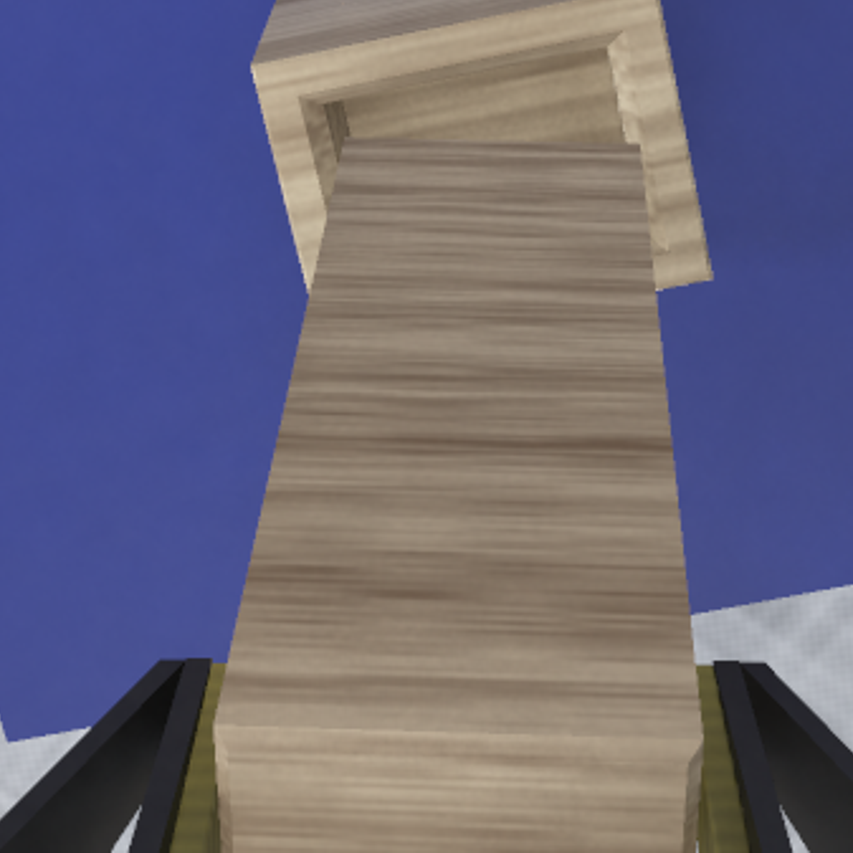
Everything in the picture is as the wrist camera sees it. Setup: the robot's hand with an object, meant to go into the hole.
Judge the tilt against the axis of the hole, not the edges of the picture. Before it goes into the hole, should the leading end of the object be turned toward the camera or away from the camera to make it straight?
away
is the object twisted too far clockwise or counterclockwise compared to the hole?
clockwise
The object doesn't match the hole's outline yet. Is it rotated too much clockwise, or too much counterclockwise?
It's rotated too much clockwise.
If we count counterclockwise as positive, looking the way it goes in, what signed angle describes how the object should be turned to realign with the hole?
12°
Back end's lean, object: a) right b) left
b
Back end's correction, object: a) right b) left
a
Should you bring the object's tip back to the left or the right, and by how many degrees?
The left, 2°
